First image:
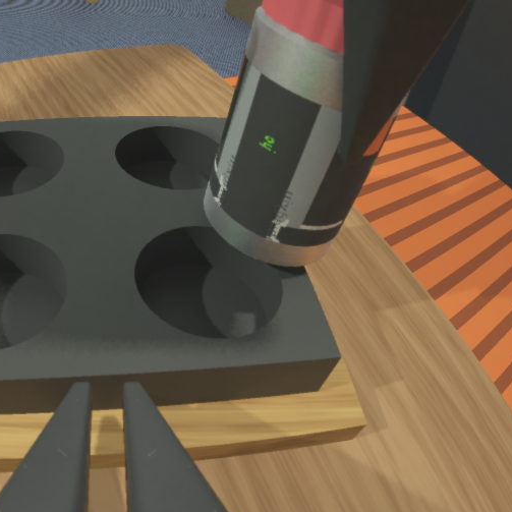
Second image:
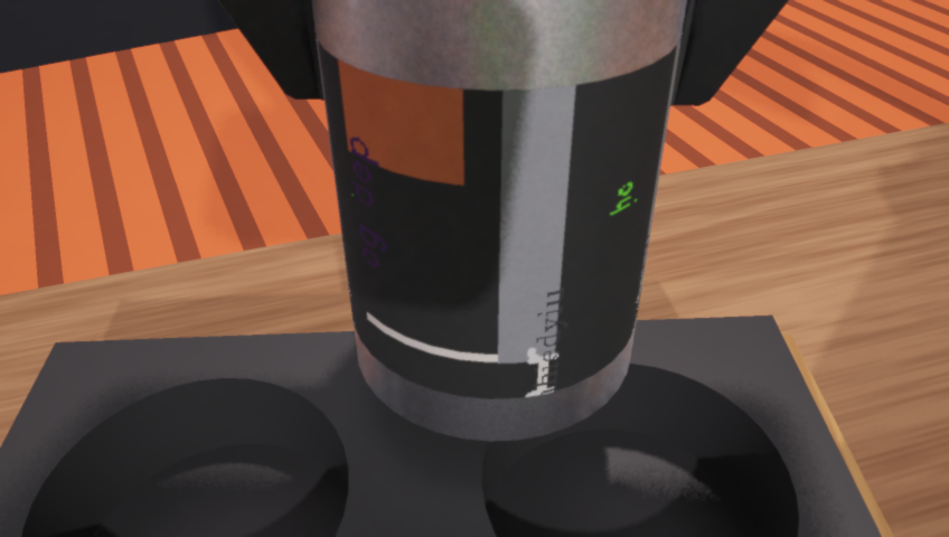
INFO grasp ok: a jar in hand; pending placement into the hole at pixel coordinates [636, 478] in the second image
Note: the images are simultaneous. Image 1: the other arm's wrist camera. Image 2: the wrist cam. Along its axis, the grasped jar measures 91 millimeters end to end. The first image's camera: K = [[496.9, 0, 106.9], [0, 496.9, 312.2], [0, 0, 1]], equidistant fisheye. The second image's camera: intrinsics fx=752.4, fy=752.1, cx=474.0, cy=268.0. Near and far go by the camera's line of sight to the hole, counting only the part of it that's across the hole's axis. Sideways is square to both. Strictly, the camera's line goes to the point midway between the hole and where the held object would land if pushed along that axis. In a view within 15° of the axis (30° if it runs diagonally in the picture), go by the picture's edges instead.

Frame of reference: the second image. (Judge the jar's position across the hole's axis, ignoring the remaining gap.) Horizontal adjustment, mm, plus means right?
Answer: 28 mm

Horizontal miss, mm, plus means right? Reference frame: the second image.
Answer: -28 mm

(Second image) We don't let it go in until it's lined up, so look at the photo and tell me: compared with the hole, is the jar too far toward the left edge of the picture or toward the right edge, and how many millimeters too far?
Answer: Toward the left edge, 28 mm

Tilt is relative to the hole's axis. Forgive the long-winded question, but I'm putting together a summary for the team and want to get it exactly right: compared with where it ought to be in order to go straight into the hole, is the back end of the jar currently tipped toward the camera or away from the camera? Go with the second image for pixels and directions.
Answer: Away

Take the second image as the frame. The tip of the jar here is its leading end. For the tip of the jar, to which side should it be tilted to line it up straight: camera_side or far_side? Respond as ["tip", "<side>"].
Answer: ["tip", "far_side"]

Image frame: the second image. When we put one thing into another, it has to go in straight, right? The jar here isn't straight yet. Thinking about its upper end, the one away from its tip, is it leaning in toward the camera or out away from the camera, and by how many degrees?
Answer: Out away from the camera, 5 degrees.

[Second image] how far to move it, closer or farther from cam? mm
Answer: closer, 22 mm

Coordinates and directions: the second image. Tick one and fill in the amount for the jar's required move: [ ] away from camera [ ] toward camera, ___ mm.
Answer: Toward camera, 22 mm

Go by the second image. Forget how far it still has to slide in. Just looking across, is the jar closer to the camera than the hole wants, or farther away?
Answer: farther away
